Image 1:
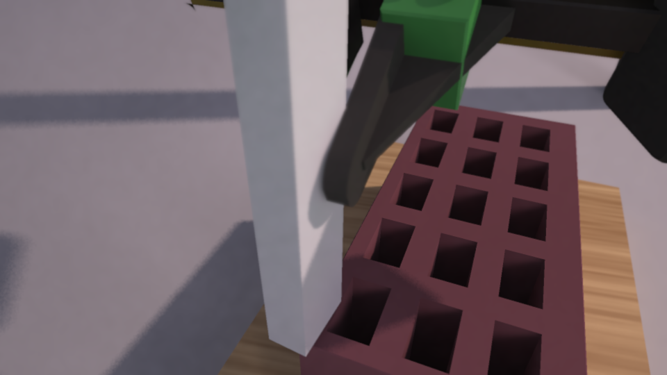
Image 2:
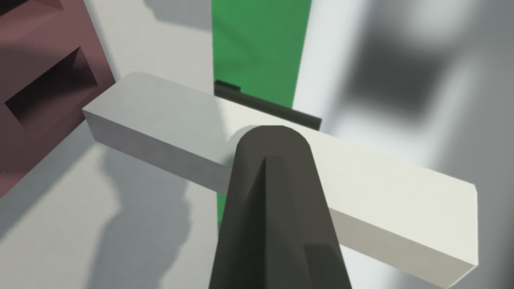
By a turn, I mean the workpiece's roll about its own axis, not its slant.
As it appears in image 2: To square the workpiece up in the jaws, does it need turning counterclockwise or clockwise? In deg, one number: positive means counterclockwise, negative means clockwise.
5
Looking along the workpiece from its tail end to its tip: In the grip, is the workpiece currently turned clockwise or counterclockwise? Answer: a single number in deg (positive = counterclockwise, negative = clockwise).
-5
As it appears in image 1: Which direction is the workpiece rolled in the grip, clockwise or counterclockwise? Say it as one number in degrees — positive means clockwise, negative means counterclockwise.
5
